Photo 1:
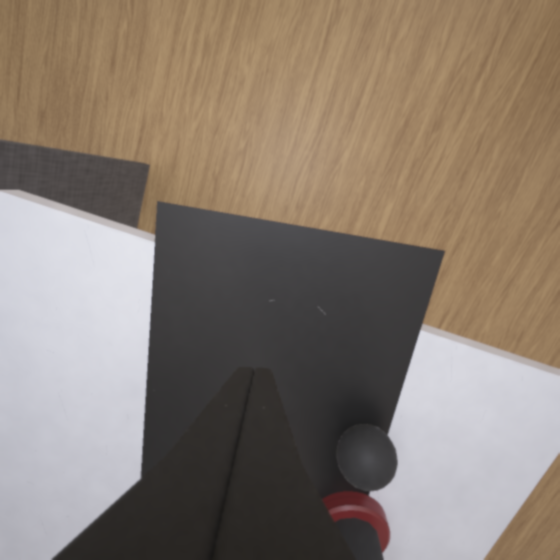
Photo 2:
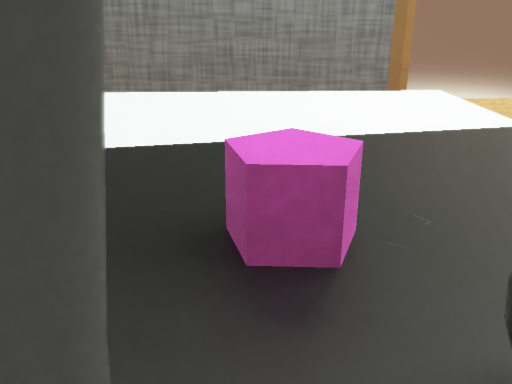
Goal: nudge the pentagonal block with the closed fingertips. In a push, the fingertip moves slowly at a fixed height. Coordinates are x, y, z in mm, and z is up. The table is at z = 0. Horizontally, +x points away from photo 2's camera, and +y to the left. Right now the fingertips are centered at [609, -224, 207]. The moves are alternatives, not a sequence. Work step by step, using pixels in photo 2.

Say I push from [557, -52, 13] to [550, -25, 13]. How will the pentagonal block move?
Center of mass: [292, 193]
Path: [403, 193] to [334, 200]
Looking along the push, its line passes 1 mm left of the center of mass.
That leaves almost no lever to turn it.
Answer: It slides along with almost no turn.

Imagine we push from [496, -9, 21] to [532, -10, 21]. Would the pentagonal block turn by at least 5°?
Center of mass: [292, 193]
Path: [299, 252] to [294, 197]
The line of the push goes through the center of mass.
That leaves almost no lever to turn it.
Answer: No
